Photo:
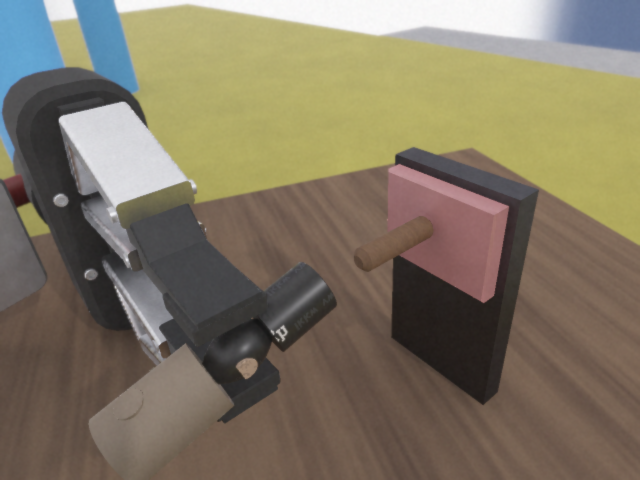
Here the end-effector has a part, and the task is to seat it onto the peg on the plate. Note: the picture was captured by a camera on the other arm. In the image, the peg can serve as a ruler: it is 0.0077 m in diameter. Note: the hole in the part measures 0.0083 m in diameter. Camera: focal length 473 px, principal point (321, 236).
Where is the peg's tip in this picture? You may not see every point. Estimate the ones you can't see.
(358, 262)
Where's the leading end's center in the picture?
(318, 284)
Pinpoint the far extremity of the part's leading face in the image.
(311, 286)
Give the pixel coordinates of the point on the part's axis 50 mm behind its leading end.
(169, 407)
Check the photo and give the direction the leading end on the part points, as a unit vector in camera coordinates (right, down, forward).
[0.75, -0.59, 0.30]
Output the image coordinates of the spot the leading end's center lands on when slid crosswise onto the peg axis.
(323, 281)
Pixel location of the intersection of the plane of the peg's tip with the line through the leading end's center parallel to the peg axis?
(352, 265)
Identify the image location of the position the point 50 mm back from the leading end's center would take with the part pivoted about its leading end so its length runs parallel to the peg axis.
(148, 375)
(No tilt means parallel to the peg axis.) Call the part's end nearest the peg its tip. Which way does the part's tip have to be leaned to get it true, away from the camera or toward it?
Away
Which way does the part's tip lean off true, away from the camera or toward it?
Toward
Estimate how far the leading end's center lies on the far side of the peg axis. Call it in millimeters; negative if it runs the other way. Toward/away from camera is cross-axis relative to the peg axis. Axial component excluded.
3.9
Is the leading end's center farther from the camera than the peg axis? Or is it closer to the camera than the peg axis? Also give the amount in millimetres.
farther, 3.9 mm
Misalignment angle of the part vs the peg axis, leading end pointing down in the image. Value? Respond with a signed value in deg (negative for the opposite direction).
-11
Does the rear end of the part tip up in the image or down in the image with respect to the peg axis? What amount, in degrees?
down, 11°
